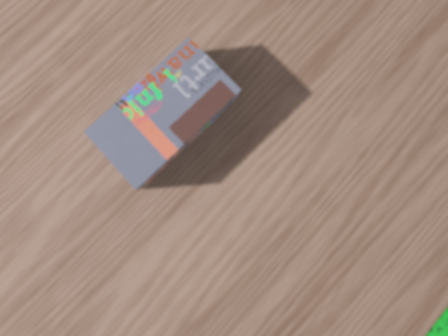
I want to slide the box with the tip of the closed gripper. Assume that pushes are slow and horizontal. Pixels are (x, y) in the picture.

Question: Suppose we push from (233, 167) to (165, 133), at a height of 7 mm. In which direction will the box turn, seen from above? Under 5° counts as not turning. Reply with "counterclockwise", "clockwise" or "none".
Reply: clockwise
